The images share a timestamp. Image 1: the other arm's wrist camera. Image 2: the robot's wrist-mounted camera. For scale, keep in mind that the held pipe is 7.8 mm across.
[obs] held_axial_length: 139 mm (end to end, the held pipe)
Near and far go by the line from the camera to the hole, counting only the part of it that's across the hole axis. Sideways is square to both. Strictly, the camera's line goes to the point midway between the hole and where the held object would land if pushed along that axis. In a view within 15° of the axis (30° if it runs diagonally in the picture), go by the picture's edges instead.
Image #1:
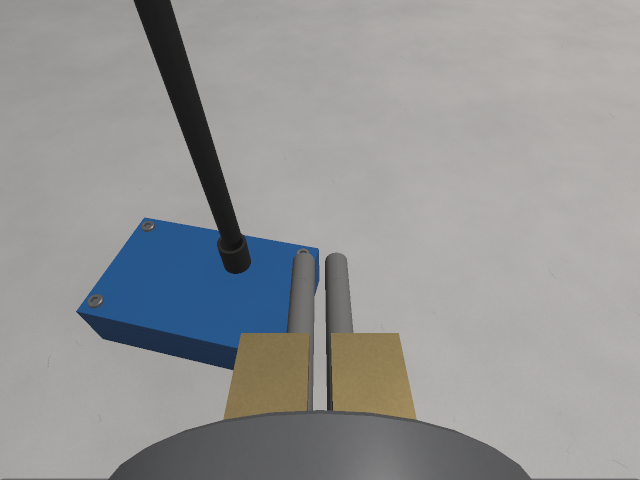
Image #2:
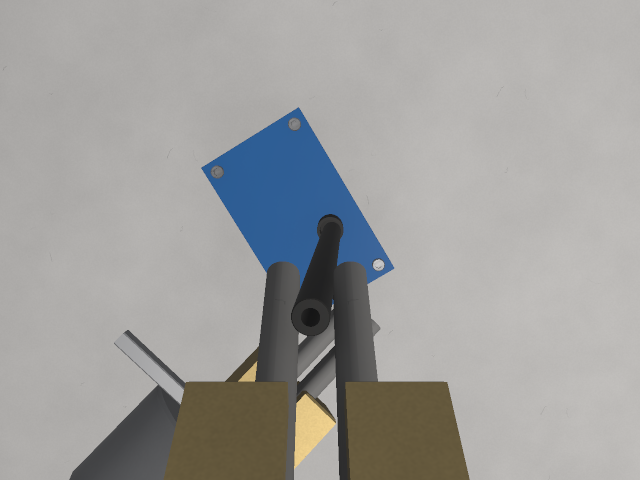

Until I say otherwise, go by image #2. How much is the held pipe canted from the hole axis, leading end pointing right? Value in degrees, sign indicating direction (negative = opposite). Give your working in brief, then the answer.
Leading end at (331, 230)
50 mm back along its center line: (327, 248)
If it were straight, that would be at (331, 248)
The difference has a component of 4.4 px left
At about 2.9 px/mm, that's 4.4 / 2.9 = 1.5 mm
Its back end leans asin(1.5 / 50) = 2° that way, so its leading end points right
Answer: 2

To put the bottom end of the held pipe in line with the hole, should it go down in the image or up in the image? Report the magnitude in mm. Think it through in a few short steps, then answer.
Leading end at (331, 230), hole at (330, 230)
Gap along the axis ≈ 2.8 mm
Pushed straight in, it lands at (331, 230)
Its miss has a component of 0.1 px up in the image
Scale that way ≈ 2.29 px/mm
Offset = 0.1 / 2.29 = 0.0 mm
Answer: 0.0 mm

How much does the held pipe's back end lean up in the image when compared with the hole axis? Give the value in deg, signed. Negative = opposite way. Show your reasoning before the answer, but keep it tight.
Leading end at (331, 230)
50 mm back along its center line: (327, 248)
If it were straight, that would be at (331, 248)
The difference has a component of 0.2 px down in the image
At about 2.86 px/mm, that's 0.2 / 2.86 = 0.1 mm
Its back end leans asin(0.1 / 50) = 0° that way
Answer: 0

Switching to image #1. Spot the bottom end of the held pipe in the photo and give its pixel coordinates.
(231, 236)

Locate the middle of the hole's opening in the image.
(231, 242)

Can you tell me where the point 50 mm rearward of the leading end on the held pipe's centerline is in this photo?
(195, 129)

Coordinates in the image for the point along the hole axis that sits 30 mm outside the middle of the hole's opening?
(214, 186)

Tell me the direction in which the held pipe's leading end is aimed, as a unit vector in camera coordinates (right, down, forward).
[0.04, 0.63, 0.78]

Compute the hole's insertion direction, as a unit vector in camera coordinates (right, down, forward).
[0.02, 0.65, 0.76]

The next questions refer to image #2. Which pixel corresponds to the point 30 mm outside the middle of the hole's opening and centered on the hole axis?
(330, 239)

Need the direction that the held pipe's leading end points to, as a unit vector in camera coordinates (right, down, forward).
[0.06, -0.14, 0.99]

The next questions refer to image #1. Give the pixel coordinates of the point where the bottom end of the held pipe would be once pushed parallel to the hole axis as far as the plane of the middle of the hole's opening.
(232, 241)

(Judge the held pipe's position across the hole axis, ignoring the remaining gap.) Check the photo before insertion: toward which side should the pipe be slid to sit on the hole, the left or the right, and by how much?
The left, 0.6 mm

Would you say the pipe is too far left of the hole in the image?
No
